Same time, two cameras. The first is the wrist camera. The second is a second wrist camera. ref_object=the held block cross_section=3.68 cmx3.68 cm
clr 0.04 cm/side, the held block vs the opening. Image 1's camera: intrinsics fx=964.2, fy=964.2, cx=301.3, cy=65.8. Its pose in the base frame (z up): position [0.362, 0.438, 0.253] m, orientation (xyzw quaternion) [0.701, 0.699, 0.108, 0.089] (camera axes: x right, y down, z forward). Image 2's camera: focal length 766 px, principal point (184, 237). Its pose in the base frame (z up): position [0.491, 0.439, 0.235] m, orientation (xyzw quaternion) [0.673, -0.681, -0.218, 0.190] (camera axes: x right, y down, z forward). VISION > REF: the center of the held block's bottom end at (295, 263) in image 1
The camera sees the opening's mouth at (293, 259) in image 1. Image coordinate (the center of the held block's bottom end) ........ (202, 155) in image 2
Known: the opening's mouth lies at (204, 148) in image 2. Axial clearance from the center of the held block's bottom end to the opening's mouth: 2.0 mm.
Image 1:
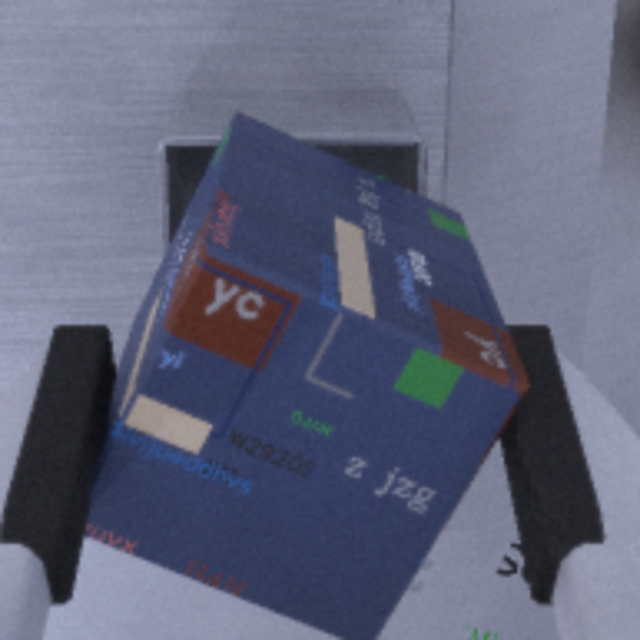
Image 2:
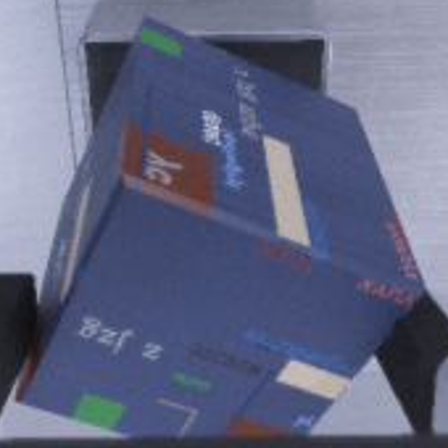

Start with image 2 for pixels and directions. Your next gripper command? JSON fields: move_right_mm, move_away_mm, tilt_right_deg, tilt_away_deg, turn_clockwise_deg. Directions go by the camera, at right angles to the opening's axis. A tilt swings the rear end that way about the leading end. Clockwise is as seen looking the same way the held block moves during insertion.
{"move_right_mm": 0.2, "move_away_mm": -0.3, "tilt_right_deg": -2, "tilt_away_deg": -2, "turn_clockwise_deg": -26}
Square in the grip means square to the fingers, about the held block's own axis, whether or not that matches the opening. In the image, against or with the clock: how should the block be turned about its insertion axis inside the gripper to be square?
against the clock
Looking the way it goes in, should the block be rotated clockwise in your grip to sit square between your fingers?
No
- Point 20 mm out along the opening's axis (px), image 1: (296, 329)
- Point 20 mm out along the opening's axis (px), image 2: (202, 210)
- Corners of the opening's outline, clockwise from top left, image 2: (84, 42), (324, 39), (308, 240), (103, 240)
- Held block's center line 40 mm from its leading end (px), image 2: (207, 313)
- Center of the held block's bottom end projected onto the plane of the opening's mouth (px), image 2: (203, 150)
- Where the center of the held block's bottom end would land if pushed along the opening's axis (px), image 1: (294, 257)
